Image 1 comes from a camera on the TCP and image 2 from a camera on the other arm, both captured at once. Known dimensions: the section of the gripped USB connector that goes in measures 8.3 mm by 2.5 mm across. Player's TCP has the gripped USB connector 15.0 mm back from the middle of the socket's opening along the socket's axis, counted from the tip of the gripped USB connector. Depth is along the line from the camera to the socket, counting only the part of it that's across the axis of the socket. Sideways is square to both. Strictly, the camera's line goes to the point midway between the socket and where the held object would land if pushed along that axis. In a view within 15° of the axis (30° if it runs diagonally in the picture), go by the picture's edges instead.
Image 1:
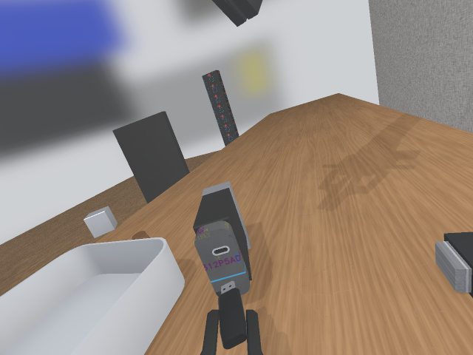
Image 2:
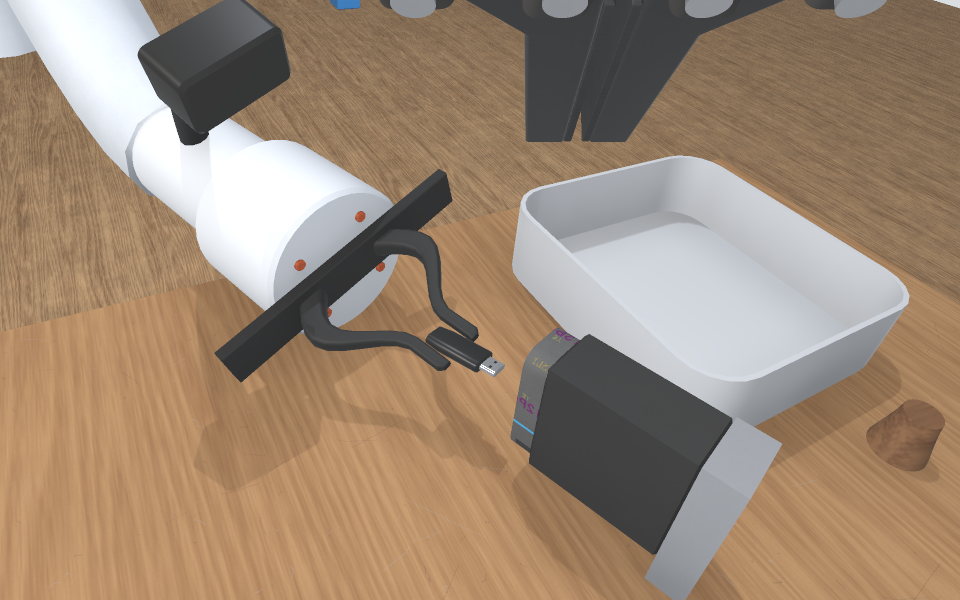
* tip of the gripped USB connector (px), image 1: [227, 284]
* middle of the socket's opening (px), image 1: [220, 250]
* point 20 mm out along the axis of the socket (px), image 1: [219, 274]
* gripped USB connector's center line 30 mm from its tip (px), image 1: [234, 337]
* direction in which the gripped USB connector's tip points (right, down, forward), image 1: [-0.14, -0.26, 0.96]
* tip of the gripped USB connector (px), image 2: [499, 370]
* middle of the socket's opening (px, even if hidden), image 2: [535, 368]
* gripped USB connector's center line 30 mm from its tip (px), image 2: [437, 336]
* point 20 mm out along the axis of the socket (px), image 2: [493, 341]
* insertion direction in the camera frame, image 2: [0.76, 0.46, -0.45]
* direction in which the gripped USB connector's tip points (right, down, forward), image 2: [0.83, 0.41, -0.38]
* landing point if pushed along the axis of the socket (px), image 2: [530, 391]
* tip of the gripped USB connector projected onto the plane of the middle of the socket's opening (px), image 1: [227, 266]
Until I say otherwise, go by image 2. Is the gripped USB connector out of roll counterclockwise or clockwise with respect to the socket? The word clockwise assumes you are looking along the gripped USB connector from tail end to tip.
counterclockwise
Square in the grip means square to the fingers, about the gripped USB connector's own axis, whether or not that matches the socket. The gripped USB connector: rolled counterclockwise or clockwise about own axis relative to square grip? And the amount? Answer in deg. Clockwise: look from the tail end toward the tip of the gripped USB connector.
counterclockwise, 27°
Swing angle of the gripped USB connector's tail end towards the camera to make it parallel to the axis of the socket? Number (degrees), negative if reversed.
-4
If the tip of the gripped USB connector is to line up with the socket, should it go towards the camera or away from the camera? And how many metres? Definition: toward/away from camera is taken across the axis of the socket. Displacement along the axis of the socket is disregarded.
towards, 0.0090 m
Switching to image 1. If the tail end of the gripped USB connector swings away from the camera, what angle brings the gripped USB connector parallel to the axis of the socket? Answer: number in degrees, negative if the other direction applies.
2
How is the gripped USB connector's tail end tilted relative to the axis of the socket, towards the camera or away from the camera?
towards
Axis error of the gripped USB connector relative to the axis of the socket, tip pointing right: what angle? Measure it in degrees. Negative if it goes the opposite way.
-6
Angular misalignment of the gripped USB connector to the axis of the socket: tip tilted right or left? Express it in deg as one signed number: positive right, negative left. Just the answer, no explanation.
-6
